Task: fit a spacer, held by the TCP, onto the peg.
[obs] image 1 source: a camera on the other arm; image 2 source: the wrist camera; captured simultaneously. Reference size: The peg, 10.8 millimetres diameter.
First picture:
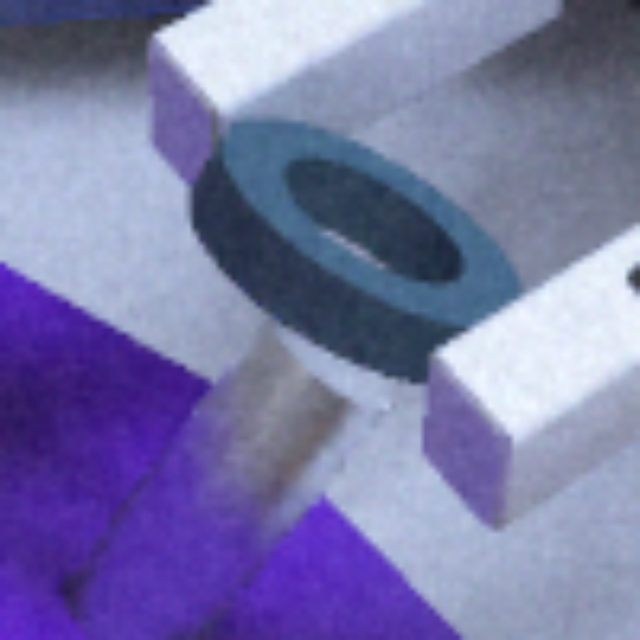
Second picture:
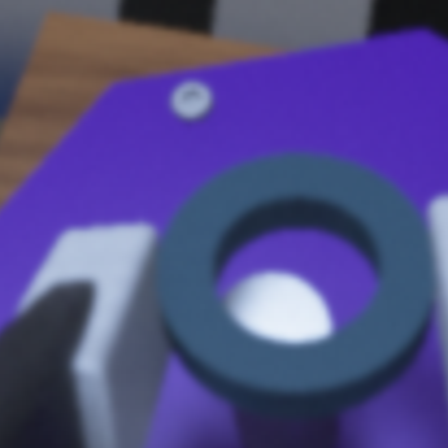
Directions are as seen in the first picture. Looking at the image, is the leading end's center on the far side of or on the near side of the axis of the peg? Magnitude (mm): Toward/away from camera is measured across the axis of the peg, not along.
Far side, 0.7 mm
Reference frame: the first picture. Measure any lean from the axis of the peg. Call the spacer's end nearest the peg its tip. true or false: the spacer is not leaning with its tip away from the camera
false
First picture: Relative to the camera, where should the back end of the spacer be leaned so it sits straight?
Away from the camera
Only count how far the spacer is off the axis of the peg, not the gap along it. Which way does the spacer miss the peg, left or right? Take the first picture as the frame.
left
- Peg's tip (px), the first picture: x=331, y=357
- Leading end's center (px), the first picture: x=337, y=279
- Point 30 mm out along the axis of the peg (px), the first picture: x=592, y=27
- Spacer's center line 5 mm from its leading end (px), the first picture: x=372, y=222
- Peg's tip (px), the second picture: x=268, y=328
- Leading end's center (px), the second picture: x=297, y=297
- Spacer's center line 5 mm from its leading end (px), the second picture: x=296, y=266
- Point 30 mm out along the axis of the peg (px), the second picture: x=234, y=169
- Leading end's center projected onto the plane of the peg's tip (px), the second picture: x=301, y=318
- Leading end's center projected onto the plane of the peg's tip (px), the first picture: x=299, y=328
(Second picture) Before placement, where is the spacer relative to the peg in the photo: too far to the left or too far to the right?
It's too far to the right.
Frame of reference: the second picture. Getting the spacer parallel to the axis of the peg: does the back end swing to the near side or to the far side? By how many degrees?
Near side, 7°
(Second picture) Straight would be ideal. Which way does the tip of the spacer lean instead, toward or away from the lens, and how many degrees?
Toward the lens, 7°
